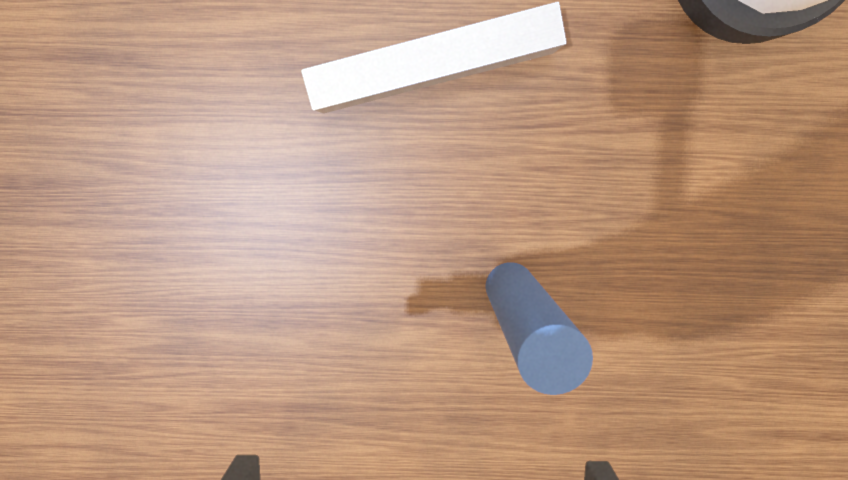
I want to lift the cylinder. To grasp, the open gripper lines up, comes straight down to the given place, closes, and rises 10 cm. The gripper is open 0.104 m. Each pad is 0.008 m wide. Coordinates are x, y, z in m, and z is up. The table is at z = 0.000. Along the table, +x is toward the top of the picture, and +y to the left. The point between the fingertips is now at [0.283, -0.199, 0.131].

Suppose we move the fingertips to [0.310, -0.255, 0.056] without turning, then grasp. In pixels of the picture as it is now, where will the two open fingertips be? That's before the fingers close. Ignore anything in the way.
[431, 311] and [654, 314]

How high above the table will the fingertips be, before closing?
0.056 m

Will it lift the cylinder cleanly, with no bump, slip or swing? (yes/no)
yes

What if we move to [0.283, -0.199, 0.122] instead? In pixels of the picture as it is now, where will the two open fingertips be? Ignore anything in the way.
[269, 451] and [575, 457]

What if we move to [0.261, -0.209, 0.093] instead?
[318, 455] and [572, 460]

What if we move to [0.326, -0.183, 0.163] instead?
[131, 400] and [571, 408]

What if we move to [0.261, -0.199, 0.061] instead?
[314, 413] and [532, 417]
